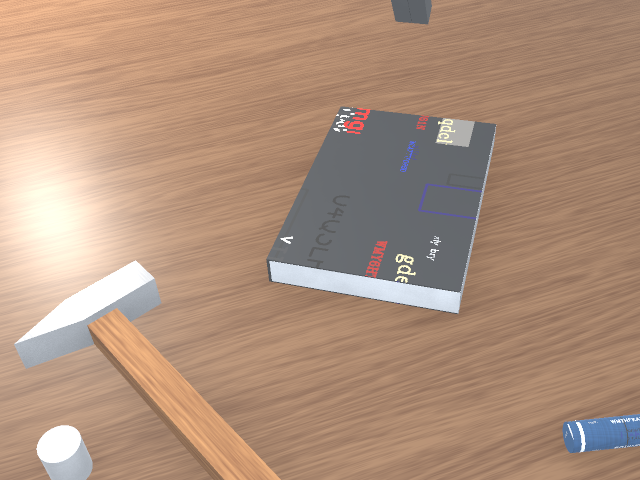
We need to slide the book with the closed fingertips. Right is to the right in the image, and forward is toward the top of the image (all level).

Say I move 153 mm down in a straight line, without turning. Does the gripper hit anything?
Yes.
